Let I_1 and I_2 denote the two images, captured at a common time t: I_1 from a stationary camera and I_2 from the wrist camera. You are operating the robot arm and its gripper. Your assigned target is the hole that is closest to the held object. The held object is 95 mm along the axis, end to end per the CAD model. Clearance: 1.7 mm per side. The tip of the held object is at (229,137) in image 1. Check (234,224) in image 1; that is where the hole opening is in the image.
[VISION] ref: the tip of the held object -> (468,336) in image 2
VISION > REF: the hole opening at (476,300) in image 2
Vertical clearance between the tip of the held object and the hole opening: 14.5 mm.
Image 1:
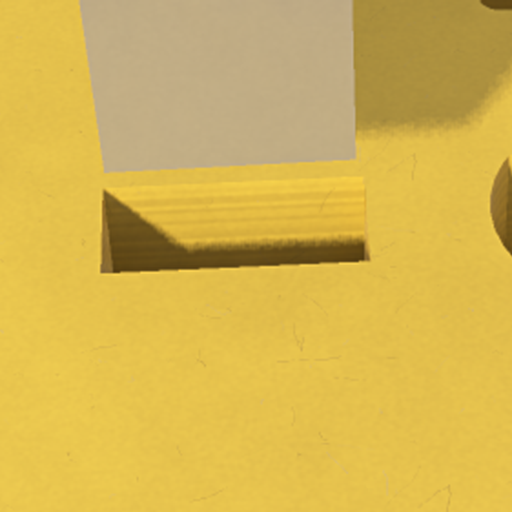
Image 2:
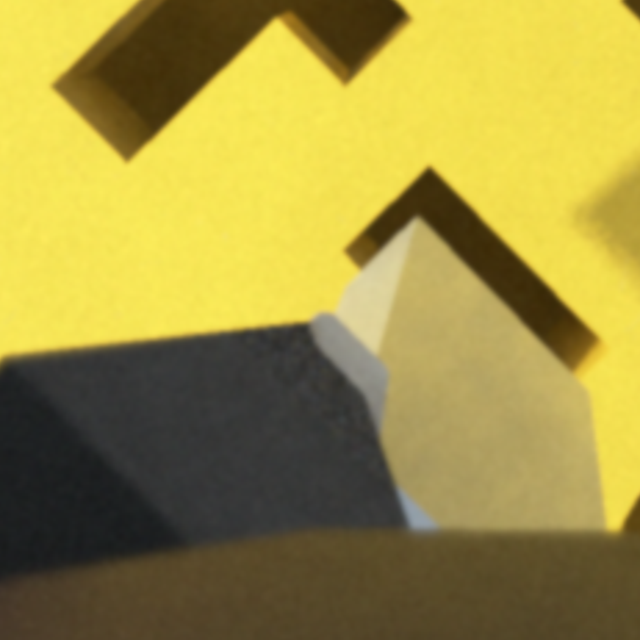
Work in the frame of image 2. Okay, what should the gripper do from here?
Swing the held object's tail end 4 deg right and 3 deg toward the top of the picture, pivoting on its leading end. Move the held object 1.5 mm right and 1.7 mm toward the top of the picture. Then push it straight in.
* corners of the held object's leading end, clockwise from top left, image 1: (117,116), (340,104), (344,160), (116,172)
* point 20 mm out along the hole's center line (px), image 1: (225,83)
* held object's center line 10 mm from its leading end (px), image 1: (223,68)
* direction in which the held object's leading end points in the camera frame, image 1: [0.03, 0.60, 0.80]
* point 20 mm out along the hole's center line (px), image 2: (484,328)
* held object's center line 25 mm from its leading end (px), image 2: (462,391)
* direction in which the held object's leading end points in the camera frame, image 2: [0.03, -0.01, 1.00]
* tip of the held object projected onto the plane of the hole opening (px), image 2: (463,315)
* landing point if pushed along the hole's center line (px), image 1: (236,238)
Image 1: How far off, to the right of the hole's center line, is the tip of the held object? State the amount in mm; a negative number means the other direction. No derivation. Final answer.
0.1
